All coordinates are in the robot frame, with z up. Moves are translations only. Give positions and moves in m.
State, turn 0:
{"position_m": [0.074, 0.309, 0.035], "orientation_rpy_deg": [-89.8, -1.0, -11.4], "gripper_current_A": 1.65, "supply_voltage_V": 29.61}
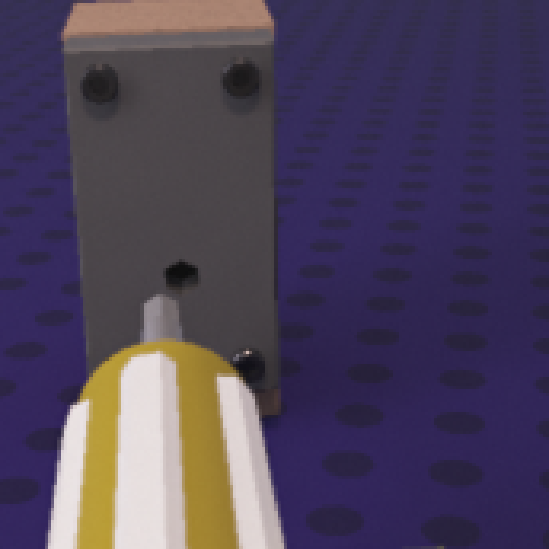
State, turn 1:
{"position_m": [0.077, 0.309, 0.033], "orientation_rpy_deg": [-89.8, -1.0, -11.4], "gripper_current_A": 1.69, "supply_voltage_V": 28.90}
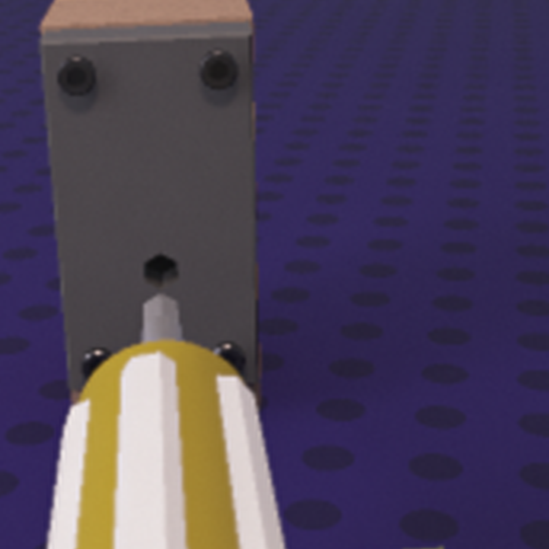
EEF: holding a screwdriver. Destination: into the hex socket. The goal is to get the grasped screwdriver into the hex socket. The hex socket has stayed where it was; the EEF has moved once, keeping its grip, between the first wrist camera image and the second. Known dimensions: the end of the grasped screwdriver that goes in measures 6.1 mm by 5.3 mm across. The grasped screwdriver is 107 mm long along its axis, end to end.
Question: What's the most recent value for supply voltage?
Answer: 28.90 V
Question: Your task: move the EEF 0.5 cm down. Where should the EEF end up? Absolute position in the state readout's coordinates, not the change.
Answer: [0.077, 0.309, 0.028]
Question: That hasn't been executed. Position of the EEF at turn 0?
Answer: [0.074, 0.309, 0.035]
